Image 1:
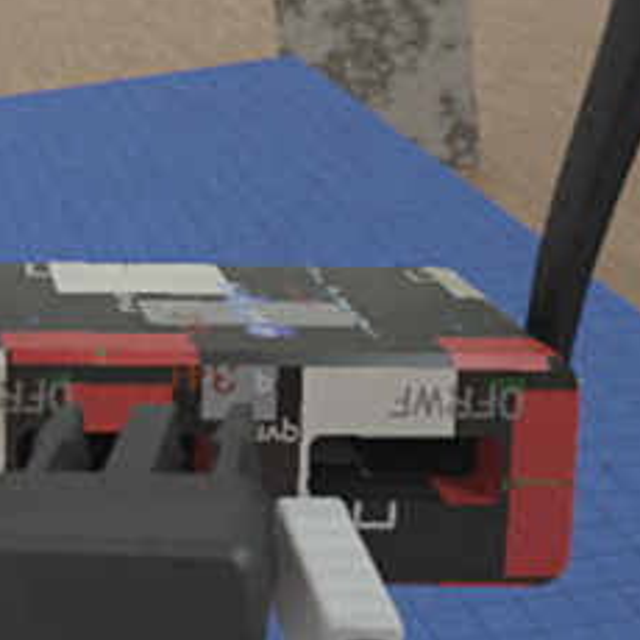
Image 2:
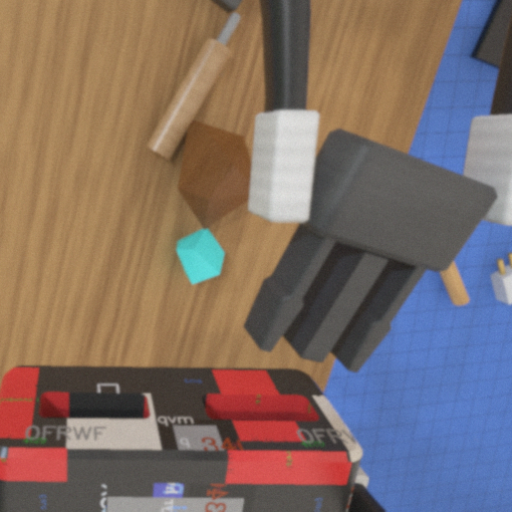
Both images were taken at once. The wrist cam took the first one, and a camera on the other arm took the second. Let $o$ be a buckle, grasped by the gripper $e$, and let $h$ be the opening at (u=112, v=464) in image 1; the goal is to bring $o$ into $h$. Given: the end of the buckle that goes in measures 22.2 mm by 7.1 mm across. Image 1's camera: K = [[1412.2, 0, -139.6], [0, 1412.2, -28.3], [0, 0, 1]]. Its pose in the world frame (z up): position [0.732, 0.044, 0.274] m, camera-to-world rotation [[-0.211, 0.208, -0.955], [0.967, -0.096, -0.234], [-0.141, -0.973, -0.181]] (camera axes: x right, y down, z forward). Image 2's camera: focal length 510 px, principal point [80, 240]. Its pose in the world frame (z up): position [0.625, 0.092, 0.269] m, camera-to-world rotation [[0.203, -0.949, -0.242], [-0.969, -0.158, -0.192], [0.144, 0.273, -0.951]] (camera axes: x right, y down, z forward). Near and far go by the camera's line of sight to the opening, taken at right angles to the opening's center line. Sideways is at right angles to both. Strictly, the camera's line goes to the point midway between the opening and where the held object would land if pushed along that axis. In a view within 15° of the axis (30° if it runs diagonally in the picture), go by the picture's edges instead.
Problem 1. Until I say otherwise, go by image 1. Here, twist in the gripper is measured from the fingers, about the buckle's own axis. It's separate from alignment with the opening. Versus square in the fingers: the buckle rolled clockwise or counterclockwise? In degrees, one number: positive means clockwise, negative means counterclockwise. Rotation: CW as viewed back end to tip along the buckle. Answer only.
-8.0
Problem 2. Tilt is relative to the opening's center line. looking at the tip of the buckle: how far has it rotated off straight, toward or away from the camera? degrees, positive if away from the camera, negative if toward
+8.4°
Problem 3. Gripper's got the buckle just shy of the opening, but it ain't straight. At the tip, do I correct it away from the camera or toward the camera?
Toward
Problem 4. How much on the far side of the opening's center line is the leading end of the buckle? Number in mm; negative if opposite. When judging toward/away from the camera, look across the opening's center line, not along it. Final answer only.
-13
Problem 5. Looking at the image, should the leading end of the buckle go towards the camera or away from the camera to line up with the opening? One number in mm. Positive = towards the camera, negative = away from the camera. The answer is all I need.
-13
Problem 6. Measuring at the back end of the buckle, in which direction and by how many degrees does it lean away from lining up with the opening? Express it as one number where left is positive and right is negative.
+16.8°
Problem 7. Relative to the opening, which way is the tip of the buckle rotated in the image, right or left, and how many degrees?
Right, 16.8 degrees
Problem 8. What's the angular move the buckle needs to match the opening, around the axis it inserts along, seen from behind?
8.2 degrees clockwise
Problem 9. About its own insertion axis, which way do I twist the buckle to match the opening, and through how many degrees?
Clockwise, through 8.2 degrees.
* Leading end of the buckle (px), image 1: [159, 435]
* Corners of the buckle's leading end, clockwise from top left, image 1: [62, 402], [252, 402], [260, 470], [70, 467]
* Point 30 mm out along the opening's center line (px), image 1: [158, 597]
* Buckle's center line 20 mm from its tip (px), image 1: [128, 518]
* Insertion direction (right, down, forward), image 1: [0.02, -0.10, 0.99]
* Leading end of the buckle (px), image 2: [299, 349]
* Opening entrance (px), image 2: [258, 407]
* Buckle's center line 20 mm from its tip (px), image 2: [360, 249]
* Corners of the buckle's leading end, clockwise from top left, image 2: [242, 325], [334, 348], [358, 373], [260, 350]
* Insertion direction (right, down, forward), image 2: [-0.01, 0.94, 0.35]
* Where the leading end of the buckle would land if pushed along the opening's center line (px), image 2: [279, 457]
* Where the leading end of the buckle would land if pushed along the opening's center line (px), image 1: [122, 351]
